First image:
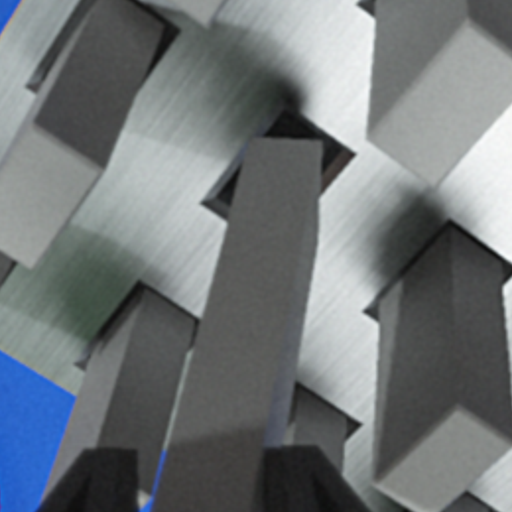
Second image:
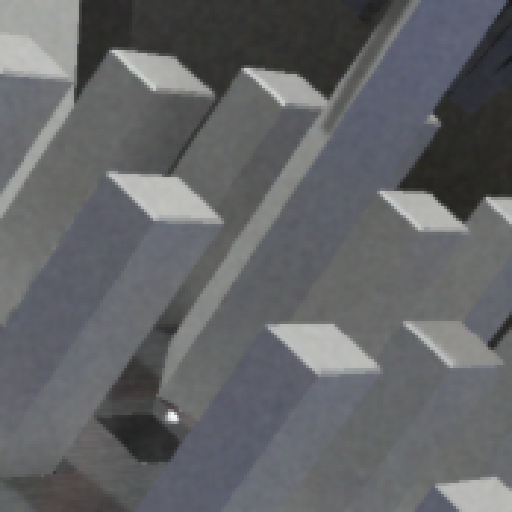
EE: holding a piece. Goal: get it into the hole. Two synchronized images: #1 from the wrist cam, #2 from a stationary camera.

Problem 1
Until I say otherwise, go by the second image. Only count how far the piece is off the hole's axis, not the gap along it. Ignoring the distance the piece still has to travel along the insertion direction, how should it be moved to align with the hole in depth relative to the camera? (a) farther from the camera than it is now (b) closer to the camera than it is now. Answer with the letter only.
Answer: b
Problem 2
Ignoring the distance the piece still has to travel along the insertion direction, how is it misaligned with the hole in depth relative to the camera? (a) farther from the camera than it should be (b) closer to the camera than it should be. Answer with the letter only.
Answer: a
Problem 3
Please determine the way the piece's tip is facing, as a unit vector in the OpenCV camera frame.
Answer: [-0.52, 0.71, 0.48]
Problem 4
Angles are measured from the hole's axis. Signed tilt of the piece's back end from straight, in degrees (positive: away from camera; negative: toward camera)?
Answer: -6°
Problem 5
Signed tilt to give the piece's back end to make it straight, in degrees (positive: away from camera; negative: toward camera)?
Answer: +6°
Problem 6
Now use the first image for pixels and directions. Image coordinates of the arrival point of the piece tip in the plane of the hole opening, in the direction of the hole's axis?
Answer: (290, 163)
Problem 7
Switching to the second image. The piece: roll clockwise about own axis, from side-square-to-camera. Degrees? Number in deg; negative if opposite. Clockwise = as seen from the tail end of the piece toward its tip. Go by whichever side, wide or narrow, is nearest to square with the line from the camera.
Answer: -11
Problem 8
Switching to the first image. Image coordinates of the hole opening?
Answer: (276, 179)
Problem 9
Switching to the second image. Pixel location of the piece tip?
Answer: (190, 387)
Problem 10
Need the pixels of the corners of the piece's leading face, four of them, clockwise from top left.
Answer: (170, 347), (221, 376), (211, 427), (159, 398)
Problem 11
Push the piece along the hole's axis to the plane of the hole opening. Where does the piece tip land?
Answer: (161, 429)
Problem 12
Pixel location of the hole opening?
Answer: (149, 429)
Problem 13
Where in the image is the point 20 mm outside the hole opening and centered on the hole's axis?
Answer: (218, 331)
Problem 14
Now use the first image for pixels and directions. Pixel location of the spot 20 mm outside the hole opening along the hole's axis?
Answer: (264, 243)
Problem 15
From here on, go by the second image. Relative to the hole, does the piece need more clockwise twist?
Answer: Yes.
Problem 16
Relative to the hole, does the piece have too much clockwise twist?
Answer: No.
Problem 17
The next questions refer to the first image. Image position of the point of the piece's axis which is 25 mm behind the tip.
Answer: (263, 292)
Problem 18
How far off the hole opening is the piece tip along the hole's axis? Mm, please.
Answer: 9 mm
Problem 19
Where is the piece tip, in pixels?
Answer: (285, 189)
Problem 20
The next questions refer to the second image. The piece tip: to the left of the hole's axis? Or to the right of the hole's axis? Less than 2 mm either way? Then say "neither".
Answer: neither
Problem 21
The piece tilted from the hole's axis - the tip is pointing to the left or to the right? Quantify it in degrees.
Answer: 1° right
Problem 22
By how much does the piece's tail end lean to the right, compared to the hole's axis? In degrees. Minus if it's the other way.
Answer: -1
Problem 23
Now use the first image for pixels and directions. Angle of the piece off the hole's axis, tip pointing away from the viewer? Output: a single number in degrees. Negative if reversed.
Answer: -6
